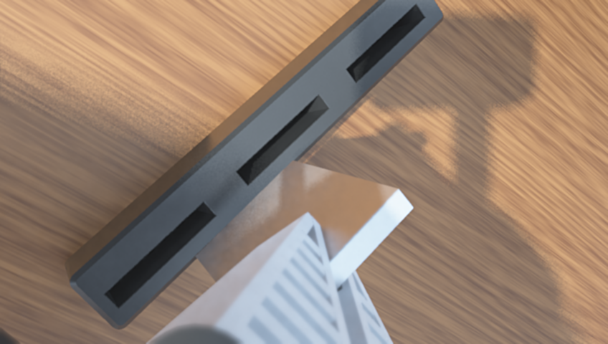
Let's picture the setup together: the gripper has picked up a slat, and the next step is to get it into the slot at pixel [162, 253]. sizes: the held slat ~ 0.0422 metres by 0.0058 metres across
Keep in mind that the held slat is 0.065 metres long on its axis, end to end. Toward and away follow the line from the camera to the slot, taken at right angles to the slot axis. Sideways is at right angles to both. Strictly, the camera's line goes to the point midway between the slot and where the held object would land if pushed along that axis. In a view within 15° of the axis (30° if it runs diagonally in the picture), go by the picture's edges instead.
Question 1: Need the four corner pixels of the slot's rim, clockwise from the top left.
(104, 294), (203, 201), (216, 215), (118, 308)
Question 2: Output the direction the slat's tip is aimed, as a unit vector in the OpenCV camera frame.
[-0.37, -0.11, 0.92]
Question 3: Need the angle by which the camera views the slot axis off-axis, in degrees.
14
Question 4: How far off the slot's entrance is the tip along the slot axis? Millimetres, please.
Can't tell exactly from nearly end-on: roughly 7 to 28 mm. A side view would help.
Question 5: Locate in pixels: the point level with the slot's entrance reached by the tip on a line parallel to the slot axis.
(230, 208)
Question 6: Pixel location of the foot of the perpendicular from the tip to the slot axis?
(176, 263)
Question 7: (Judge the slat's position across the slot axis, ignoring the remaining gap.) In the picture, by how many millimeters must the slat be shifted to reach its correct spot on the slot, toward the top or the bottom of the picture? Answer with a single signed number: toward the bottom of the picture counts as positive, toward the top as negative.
+22.1 mm
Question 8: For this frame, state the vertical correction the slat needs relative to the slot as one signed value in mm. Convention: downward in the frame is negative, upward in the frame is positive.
-22.1 mm
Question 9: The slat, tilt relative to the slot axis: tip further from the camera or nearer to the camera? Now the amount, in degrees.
0°
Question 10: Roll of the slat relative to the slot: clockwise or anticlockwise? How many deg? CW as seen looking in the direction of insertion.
3° anticlockwise
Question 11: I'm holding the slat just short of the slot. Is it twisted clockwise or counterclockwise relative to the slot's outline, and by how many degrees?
Counterclockwise, 3 degrees.
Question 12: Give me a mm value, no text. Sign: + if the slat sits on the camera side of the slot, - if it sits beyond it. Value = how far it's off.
-15.6
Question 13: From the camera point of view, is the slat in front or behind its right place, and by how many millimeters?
Behind, 15.6 mm
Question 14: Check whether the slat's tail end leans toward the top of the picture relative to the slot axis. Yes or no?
no
